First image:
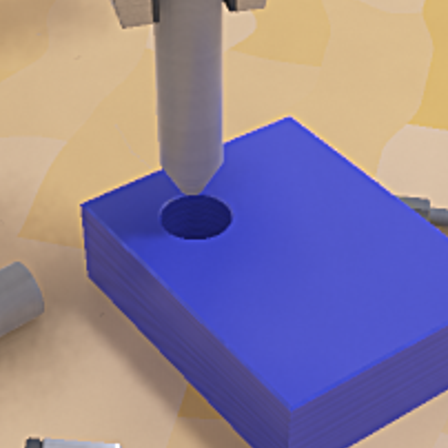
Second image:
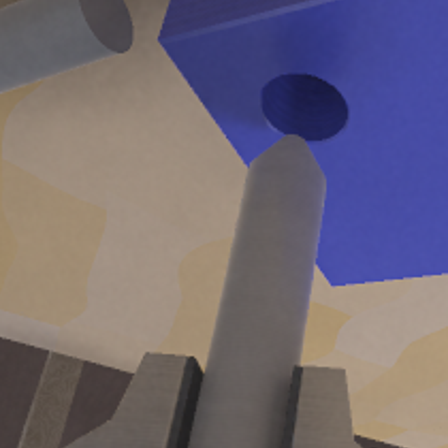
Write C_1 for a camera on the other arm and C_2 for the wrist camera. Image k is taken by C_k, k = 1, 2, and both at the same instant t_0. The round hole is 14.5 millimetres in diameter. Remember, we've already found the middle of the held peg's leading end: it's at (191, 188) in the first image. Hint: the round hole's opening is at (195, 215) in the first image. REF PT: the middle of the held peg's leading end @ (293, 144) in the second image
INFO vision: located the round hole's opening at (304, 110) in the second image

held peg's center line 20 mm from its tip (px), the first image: (189, 105)
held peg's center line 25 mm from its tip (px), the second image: (270, 274)
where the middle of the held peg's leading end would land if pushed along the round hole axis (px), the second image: (299, 111)
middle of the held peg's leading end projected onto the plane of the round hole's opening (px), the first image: (192, 217)
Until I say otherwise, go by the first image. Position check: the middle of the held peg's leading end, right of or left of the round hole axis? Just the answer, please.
left
